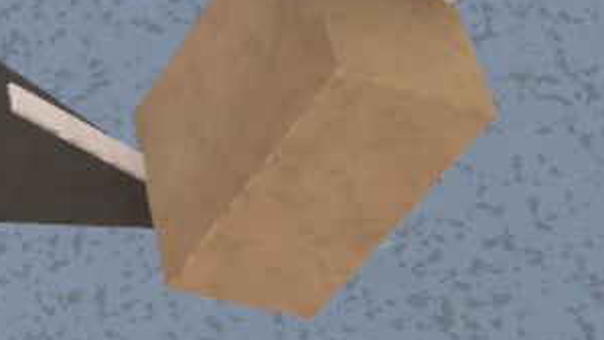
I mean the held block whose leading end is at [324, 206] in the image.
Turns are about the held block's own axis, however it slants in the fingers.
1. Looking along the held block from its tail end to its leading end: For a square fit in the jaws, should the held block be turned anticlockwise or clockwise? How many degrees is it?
16 deg anticlockwise

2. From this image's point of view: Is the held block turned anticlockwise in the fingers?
Yes

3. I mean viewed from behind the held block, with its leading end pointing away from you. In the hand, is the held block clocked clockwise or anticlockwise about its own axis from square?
Clockwise

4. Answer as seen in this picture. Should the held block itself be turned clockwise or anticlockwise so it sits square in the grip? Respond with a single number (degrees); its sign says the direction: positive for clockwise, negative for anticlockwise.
16
